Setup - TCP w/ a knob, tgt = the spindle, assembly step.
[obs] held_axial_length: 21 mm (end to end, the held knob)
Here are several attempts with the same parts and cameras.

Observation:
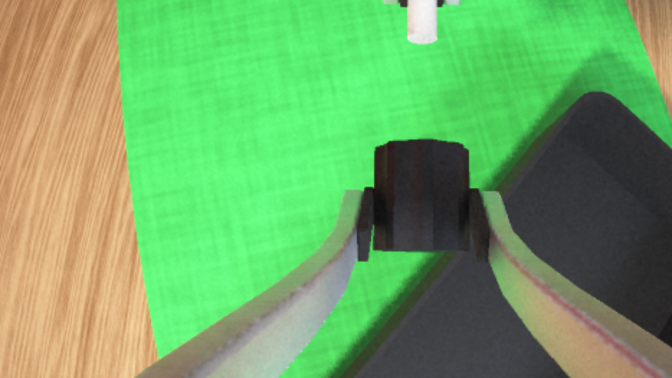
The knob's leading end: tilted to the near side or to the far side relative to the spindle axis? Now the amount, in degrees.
0 deg
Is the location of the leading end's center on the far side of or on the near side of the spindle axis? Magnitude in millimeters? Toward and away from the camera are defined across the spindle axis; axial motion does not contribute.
0 mm
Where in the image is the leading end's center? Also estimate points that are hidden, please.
(422, 148)

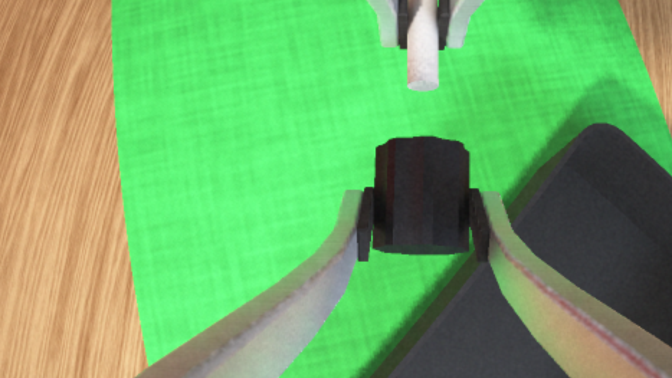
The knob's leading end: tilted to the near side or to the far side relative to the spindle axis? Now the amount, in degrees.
far side, 3 deg
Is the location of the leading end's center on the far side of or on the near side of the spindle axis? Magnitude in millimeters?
far side, 5 mm
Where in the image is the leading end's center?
(422, 149)

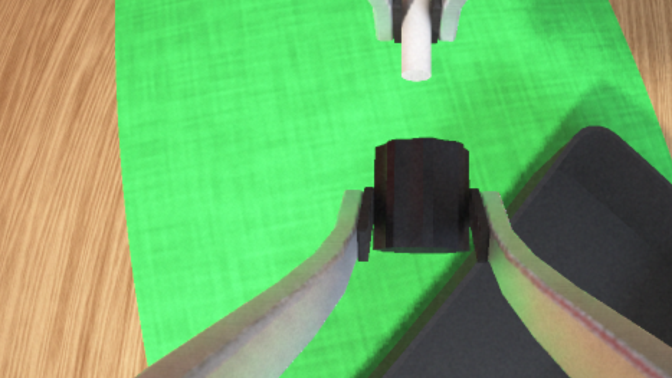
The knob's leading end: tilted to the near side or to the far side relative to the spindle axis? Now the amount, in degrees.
near side, 1 deg
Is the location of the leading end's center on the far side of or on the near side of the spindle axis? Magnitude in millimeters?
far side, 1 mm
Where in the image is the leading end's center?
(422, 148)

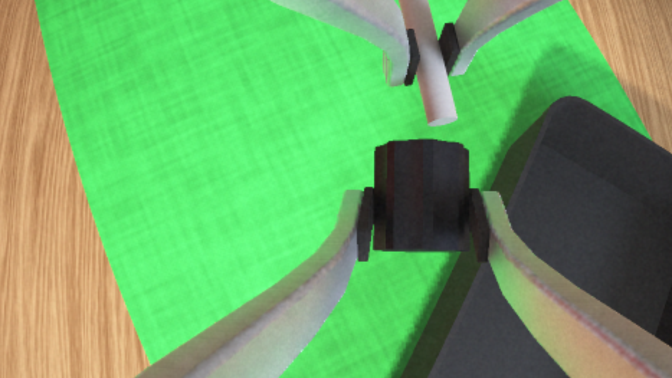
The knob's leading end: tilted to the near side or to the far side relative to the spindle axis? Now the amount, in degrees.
far side, 2 deg
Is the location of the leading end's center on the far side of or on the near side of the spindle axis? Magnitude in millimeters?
near side, 2 mm
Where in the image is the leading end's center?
(422, 148)

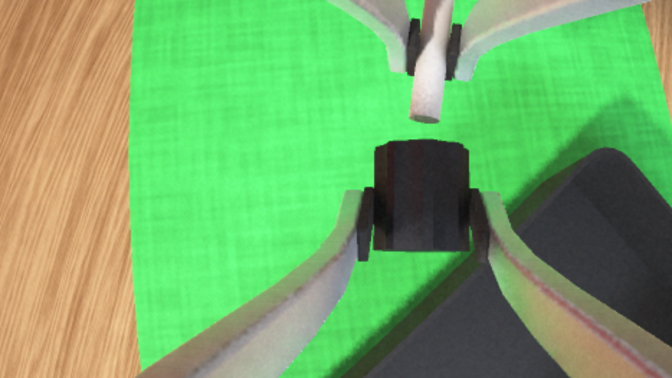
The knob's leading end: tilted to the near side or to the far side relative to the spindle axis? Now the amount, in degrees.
far side, 1 deg
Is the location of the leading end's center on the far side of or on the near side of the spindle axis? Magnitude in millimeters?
far side, 2 mm
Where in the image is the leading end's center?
(422, 148)

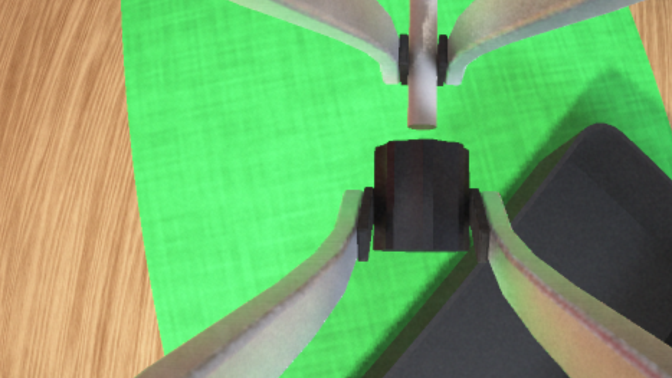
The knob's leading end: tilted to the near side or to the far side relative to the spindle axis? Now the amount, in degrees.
far side, 2 deg
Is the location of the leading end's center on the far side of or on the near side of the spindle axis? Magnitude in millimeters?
near side, 6 mm
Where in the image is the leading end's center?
(422, 148)

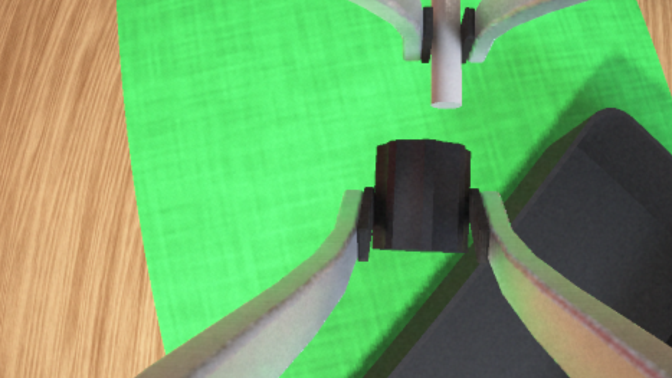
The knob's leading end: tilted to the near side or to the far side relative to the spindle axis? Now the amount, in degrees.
far side, 2 deg
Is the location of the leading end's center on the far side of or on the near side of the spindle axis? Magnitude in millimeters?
far side, 1 mm
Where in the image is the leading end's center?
(423, 148)

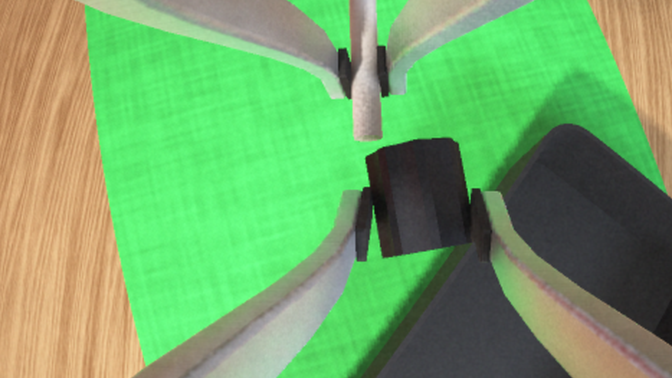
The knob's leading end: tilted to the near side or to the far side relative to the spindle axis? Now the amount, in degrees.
0 deg
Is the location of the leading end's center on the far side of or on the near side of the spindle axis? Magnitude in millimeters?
near side, 8 mm
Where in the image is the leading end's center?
(411, 149)
